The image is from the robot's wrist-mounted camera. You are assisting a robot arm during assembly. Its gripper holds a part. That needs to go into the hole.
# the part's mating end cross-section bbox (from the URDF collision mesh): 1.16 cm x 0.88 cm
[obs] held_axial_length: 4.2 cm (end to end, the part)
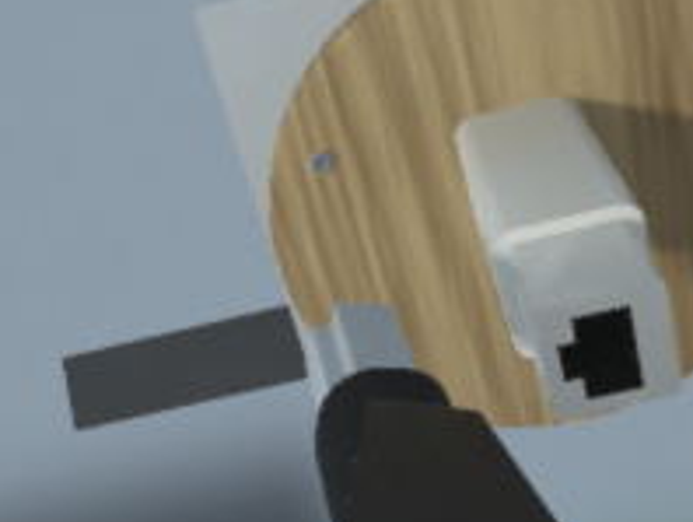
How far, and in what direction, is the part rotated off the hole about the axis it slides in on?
23 degrees clockwise

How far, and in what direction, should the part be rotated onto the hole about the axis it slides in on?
23 degrees counterclockwise

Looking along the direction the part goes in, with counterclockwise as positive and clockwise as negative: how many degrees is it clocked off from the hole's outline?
-23°

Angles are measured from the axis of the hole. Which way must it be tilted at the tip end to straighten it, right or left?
right

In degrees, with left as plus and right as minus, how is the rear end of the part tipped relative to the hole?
-8°

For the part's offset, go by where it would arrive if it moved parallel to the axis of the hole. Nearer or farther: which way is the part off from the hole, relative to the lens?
Nearer

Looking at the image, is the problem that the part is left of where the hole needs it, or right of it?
It's left of it.
